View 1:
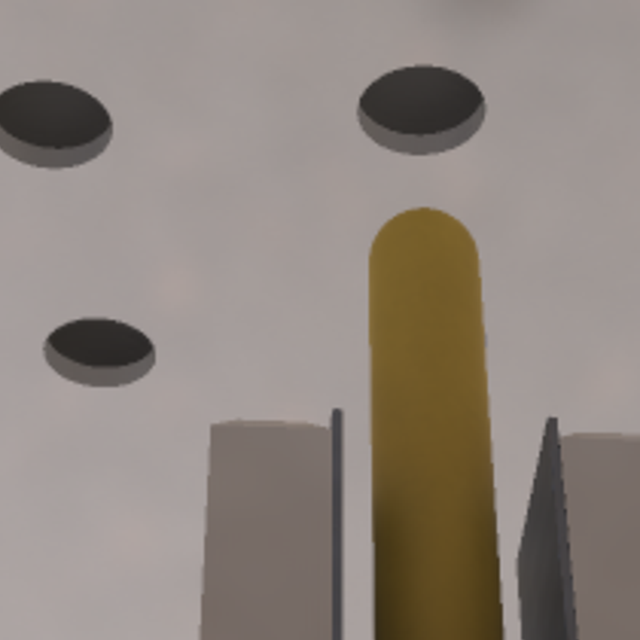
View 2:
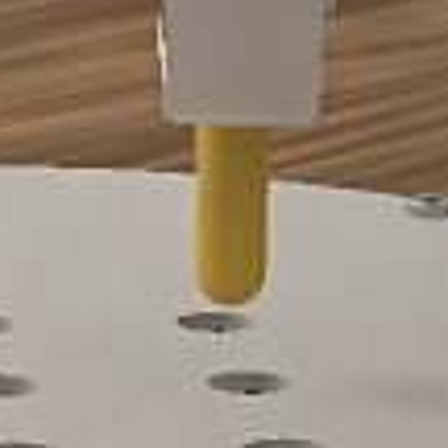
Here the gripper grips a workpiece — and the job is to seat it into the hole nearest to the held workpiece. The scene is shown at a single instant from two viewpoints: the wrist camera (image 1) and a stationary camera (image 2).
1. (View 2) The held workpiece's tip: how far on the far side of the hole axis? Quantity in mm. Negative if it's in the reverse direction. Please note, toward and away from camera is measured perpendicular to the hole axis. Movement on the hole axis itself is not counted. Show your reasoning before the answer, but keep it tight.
View 2: tip at (229, 305), hole at (249, 382)
View 1: tip at (422, 222), hole at (421, 111)
Let g be the gap along the axis, d the offset away from view 2's camera, and s the offset to the right in view 2
s ≈ -2.4 mm
In view 2 it looks 8.4 mm out along the axis: 0.97 g + 0.25 d = 8.4
In view 1 it looks -0.3 mm across the axis (right is positive): -0.99 d + 0.15 s = -0.3
Solving: g = 8.7 mm, d = -0.1 mm
=> -0.1
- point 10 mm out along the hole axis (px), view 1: (425, 213)
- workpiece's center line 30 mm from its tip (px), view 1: (437, 592)
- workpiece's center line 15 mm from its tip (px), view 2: (232, 171)
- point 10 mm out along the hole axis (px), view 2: (252, 294)
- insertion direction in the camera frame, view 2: [-0.03, 0.98, 0.17]
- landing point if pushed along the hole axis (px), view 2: (227, 382)
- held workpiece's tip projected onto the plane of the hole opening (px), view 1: (418, 133)
